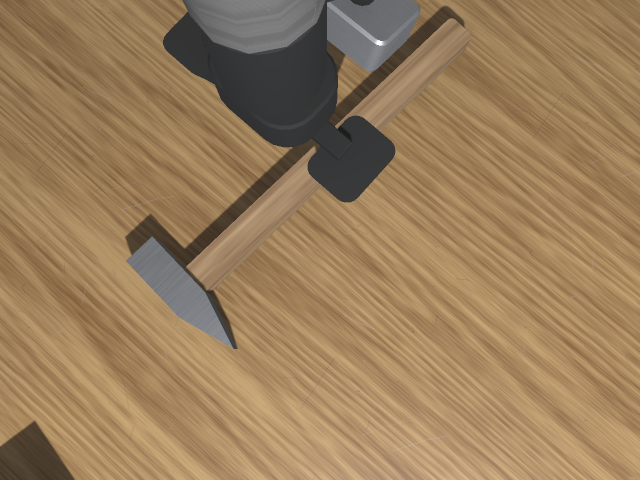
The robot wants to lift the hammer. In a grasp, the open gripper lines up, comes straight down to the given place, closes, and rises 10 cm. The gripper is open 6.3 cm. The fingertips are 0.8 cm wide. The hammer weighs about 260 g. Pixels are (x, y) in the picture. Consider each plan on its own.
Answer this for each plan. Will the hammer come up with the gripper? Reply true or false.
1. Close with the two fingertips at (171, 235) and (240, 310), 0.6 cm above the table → true
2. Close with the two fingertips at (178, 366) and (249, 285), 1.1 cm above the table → true
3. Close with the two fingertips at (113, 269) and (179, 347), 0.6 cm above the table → false
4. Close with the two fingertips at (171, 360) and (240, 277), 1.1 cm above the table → true
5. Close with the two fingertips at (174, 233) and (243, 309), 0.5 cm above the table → true
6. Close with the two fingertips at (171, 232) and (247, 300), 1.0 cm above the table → true
